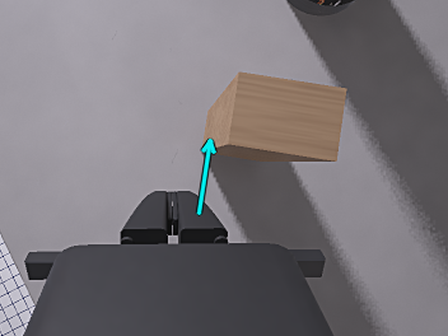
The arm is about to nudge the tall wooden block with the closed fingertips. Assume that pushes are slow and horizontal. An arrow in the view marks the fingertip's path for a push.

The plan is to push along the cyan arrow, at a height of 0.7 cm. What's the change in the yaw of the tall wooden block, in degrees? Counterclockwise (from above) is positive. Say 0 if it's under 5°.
-19
